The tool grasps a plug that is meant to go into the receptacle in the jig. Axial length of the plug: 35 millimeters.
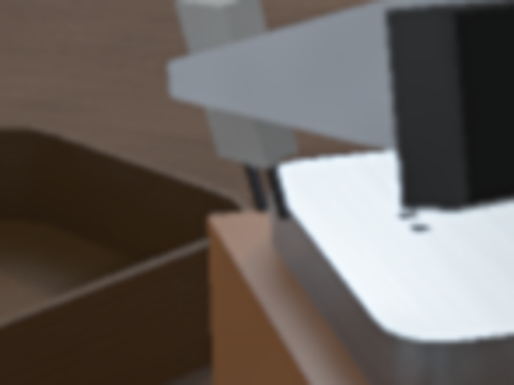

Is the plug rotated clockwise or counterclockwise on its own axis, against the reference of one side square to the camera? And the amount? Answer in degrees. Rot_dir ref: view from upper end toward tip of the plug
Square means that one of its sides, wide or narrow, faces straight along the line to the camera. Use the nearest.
Unclear from this view: probably between 8° counterclockwise and 45° counterclockwise. I'd look again from closer, or from another side.
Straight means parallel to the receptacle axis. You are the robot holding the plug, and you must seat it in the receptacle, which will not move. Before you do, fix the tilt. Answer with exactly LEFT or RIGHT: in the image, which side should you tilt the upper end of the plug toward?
RIGHT
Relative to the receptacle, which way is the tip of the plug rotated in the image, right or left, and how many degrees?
Right, 12 degrees
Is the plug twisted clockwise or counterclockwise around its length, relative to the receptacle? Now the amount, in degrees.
Hard to tell from this view: probably between 1° clockwise and 36° counterclockwise. A closer look or another angle would help.
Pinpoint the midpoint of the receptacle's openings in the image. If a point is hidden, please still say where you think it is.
(413, 221)
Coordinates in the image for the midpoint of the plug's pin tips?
(274, 214)
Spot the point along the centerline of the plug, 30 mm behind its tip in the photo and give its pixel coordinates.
(224, 28)
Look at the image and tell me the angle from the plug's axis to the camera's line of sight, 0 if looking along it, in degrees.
65°
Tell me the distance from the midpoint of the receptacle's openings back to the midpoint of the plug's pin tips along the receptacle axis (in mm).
1.8 mm
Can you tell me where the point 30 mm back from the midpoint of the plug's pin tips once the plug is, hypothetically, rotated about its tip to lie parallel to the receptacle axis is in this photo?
(270, 18)
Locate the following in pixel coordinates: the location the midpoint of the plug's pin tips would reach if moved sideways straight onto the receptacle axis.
(413, 210)
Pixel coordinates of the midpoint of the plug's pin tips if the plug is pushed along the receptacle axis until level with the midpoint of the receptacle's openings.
(274, 225)
